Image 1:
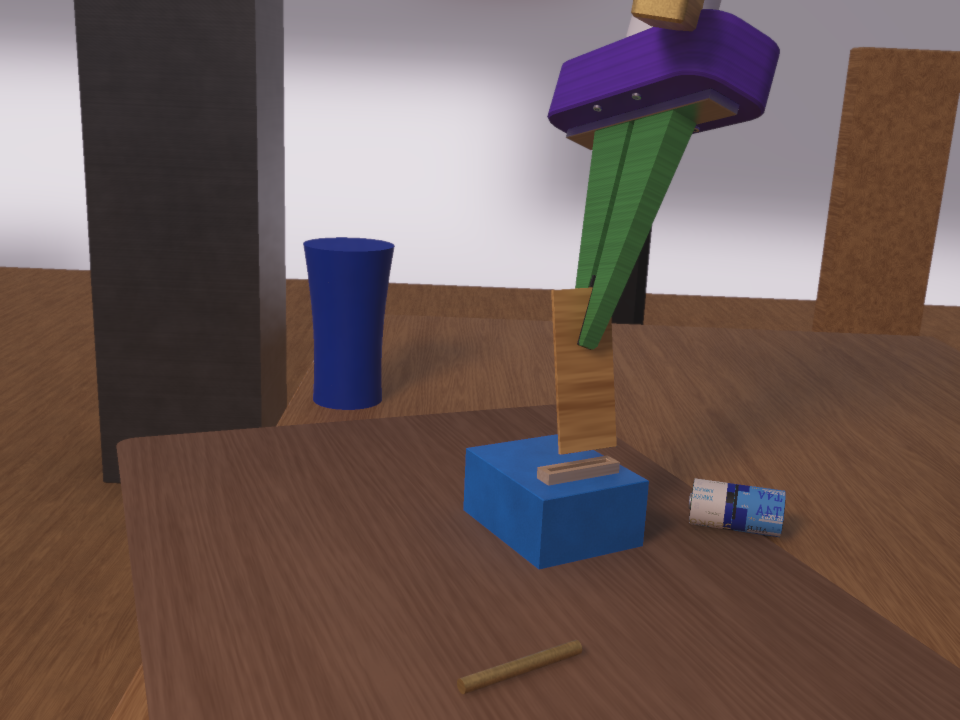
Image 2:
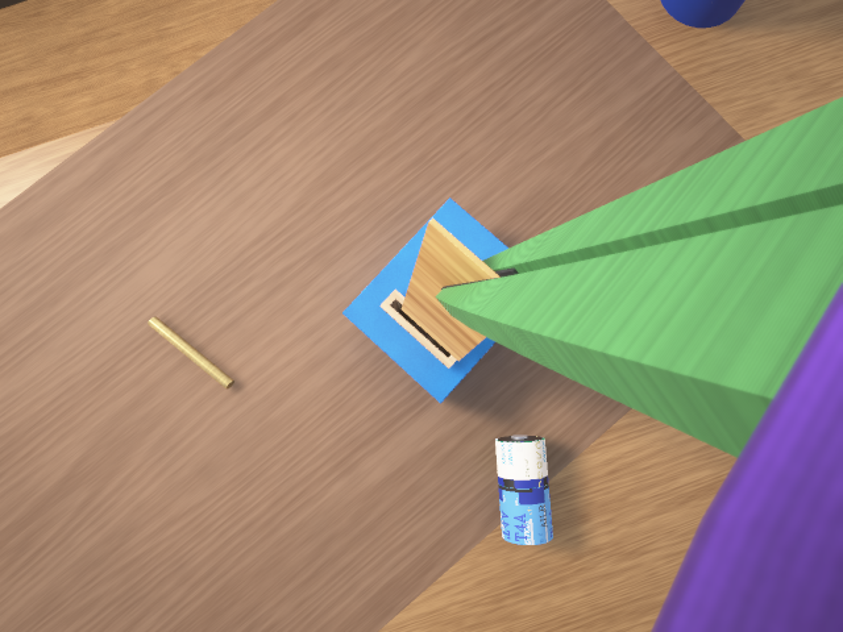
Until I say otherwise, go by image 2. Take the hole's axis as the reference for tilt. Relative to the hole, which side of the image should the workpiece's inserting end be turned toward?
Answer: Right

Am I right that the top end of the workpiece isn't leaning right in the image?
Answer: No

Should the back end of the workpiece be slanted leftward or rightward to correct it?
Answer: It should be slanted leftward.

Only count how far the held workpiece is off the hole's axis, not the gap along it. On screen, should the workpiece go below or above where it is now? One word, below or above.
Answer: above

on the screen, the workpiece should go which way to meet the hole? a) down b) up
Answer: b

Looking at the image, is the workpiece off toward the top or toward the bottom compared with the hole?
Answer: It's off toward the bottom of the image.

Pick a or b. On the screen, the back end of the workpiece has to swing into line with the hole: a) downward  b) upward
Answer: a

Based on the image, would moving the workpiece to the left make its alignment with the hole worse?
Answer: No

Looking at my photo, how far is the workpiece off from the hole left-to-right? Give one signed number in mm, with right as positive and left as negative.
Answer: +4.3 mm
